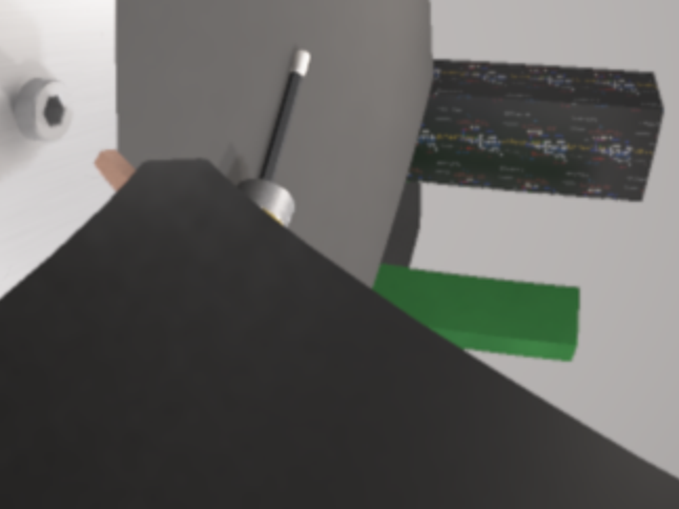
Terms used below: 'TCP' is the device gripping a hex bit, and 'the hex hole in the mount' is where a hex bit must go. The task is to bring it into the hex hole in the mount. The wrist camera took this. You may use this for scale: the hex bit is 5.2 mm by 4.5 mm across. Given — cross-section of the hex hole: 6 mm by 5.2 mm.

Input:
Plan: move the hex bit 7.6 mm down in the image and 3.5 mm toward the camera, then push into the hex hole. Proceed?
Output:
Not yet. That move goes the wrong way. Tilt the hex bit's tail end 19° up in the image and 29° away from the camera, pivoting on its tip. Roll it 4° clockwise, as seen from its tail end. Move the hex bit 7.6 mm up in the image and 3.5 mm toward the camera. Then push it straight in.
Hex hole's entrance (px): (55, 111)
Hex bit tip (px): (106, 160)
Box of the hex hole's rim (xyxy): [44, 95, 65, 126]
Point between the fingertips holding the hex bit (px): (178, 225)
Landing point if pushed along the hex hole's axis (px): (62, 154)
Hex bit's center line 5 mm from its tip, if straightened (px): (130, 164)
